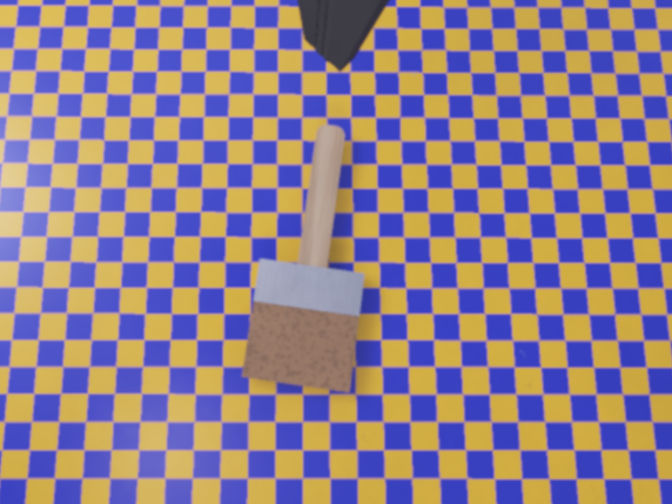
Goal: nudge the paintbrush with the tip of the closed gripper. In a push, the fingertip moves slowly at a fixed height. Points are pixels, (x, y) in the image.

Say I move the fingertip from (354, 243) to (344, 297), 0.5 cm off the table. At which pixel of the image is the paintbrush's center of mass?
(309, 282)

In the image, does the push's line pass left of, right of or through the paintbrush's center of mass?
Right of it

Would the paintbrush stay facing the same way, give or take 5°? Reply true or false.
false
